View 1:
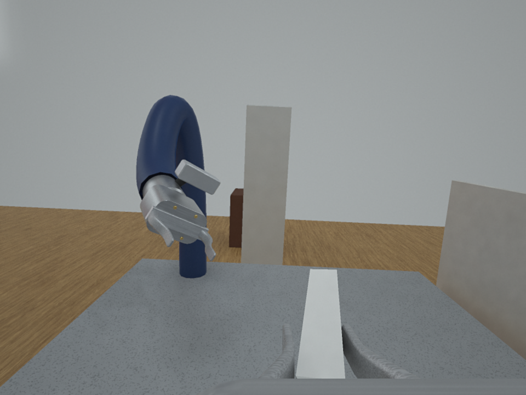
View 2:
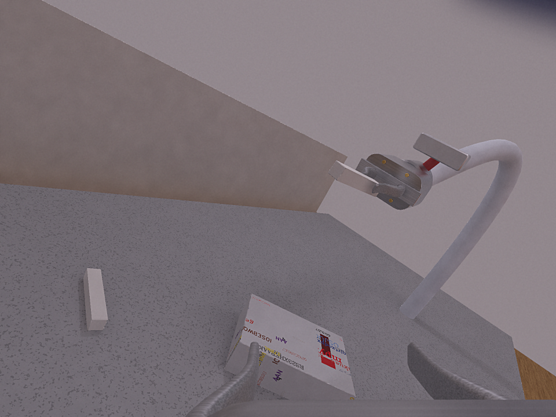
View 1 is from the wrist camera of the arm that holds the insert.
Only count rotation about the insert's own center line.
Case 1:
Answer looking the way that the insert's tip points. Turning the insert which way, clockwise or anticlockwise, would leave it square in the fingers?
clockwise
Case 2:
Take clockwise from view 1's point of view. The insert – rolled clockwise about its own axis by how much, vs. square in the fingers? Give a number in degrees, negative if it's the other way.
-4
